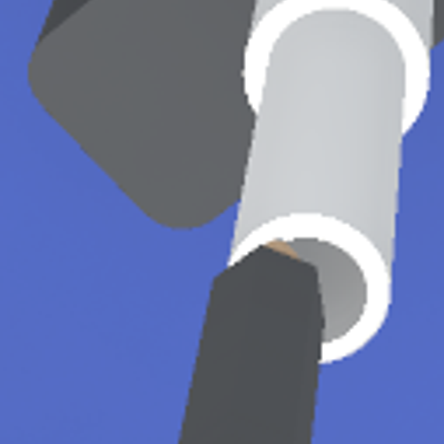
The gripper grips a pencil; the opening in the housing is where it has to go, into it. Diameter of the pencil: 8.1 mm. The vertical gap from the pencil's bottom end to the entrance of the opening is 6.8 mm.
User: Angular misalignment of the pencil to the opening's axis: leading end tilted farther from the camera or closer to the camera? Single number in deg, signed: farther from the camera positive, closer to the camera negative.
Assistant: 3

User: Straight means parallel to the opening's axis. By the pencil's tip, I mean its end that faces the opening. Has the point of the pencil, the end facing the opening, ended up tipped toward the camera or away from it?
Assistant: Away from it
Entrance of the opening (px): (307, 292)
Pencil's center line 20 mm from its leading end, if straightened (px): (258, 369)

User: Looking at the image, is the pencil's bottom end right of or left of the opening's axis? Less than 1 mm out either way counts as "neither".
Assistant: Left

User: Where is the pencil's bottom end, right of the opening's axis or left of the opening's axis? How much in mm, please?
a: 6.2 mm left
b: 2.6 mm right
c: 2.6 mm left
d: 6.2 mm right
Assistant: c
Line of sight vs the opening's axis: 25°

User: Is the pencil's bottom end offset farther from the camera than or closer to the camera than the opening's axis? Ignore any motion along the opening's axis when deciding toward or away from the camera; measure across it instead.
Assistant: Closer

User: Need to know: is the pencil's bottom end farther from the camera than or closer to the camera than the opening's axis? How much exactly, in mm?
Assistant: 6.7 mm closer
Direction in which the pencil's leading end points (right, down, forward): [0.00, -0.36, 0.93]
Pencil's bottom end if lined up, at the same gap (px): (302, 332)
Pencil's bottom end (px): (278, 242)
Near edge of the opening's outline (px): (315, 238)
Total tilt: 3°
